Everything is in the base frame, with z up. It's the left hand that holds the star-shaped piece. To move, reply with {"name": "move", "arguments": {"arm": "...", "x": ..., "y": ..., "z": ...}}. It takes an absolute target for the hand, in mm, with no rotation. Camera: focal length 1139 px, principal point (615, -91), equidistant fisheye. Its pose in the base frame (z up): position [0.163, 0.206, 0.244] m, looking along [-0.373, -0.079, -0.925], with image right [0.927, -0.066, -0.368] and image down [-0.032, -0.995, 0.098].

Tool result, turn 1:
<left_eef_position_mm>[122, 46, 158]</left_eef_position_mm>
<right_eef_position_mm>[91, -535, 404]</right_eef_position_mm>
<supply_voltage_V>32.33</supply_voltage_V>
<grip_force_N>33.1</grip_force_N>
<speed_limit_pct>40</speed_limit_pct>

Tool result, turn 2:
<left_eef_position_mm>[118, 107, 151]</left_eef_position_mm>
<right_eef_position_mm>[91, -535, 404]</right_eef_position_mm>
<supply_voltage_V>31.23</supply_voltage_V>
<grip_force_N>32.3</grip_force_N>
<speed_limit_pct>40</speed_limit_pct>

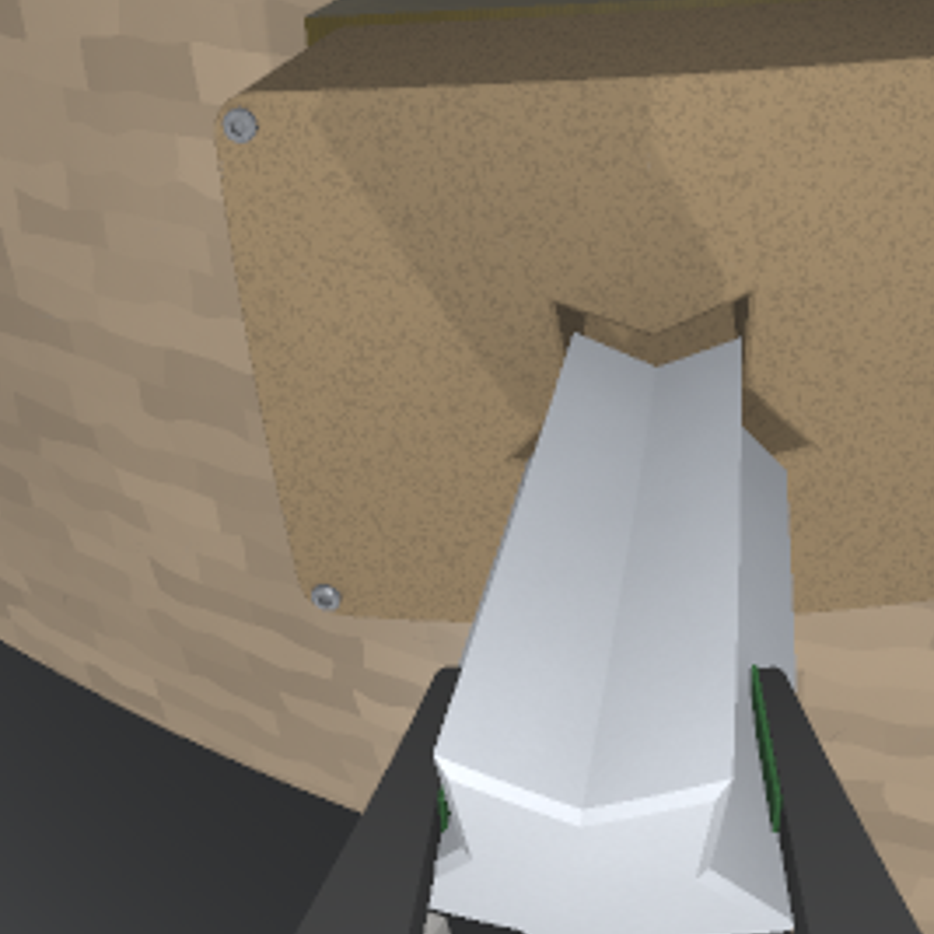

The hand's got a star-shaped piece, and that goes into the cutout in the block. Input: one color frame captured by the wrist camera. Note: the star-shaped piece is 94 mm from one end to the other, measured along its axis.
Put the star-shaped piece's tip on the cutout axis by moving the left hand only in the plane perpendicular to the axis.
{"name": "move", "arguments": {"arm": "left", "x": 118, "y": 105, "z": 151}}
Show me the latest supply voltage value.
31.23 V
